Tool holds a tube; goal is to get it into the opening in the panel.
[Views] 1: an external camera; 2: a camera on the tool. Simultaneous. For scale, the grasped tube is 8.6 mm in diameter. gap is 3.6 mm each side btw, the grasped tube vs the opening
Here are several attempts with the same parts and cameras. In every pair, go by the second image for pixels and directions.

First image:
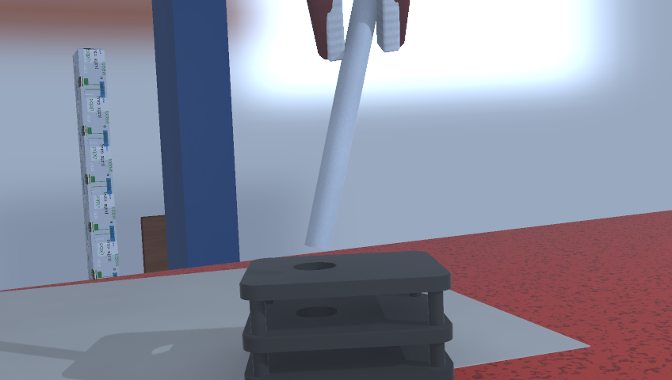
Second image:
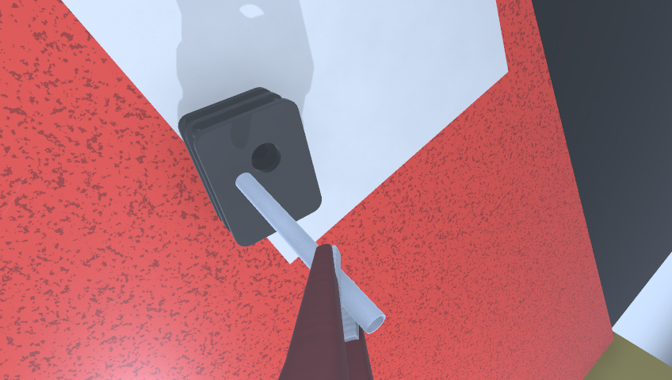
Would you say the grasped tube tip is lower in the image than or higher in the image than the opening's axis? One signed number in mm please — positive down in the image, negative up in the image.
+4.9

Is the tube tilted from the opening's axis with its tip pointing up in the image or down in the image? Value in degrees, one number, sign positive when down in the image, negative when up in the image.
-13

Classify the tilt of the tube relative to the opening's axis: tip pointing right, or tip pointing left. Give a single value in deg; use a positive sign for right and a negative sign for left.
-7

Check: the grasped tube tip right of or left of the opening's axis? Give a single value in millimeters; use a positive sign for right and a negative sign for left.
-15.7
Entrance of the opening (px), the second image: (266, 158)
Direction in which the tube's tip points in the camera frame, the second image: [-0.61, -0.54, 0.58]
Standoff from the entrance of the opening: 9.1 mm

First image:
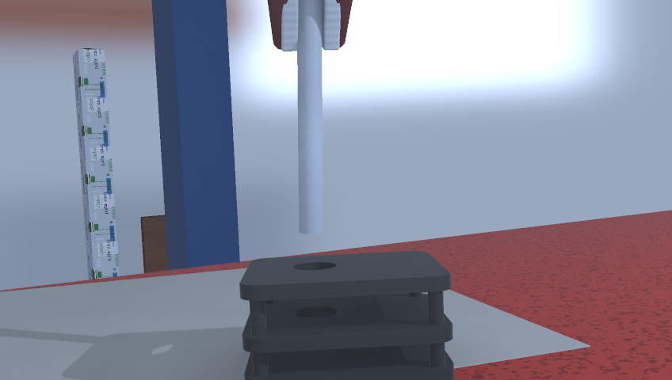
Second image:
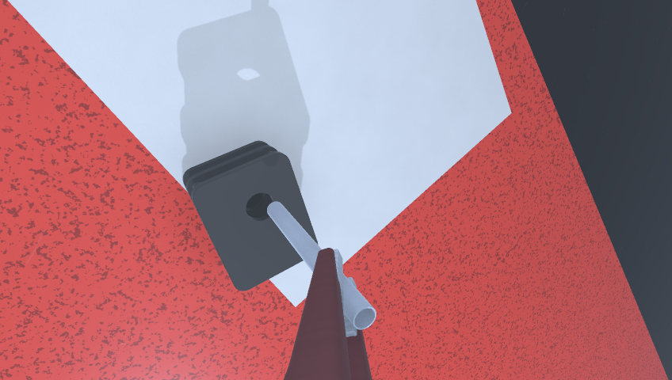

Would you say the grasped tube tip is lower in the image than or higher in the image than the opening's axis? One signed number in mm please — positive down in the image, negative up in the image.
-2.0

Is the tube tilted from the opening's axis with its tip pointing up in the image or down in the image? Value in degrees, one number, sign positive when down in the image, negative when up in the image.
-3

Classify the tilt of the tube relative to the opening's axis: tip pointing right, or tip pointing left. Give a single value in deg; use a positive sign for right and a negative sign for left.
+1

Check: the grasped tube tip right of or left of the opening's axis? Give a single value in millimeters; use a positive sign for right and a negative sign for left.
+4.2
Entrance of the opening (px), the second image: (260, 207)
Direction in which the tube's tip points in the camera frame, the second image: [-0.44, -0.34, 0.83]
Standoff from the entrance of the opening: 11.5 mm

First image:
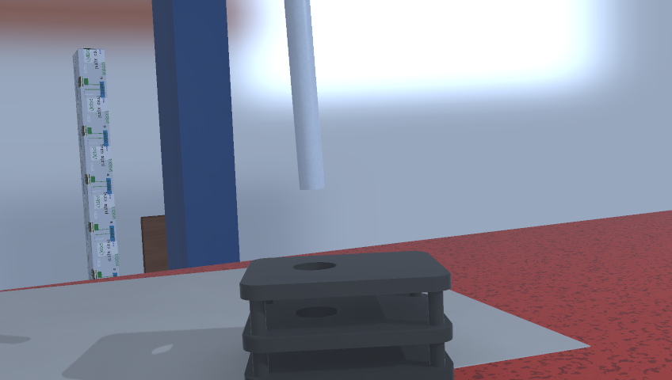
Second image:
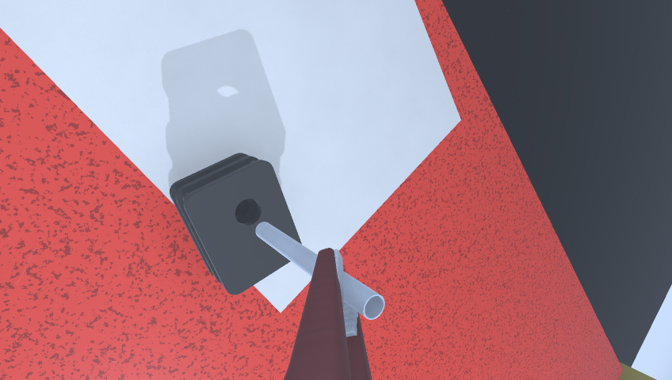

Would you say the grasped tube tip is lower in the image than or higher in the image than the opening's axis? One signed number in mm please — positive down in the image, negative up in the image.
+1.7

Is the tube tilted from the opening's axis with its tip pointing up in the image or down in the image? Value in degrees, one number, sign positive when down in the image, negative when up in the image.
+1

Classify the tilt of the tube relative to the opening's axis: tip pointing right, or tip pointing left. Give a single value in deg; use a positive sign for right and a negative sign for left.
+3

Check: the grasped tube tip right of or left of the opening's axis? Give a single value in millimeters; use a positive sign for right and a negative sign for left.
-3.7
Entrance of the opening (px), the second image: (248, 212)
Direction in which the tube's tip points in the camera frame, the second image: [-0.53, -0.19, 0.82]
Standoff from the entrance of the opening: 27.8 mm
